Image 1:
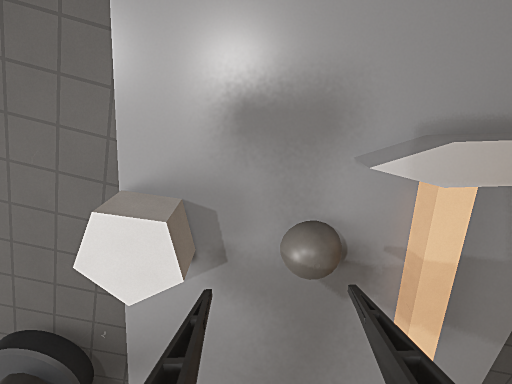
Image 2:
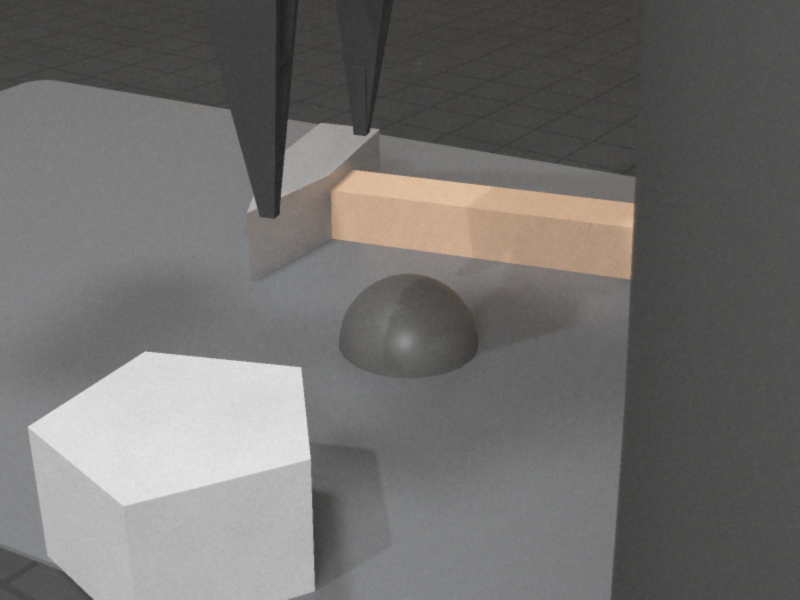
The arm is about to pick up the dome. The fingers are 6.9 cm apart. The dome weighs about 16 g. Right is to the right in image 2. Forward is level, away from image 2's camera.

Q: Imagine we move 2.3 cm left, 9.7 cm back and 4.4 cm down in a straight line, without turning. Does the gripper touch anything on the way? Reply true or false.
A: true
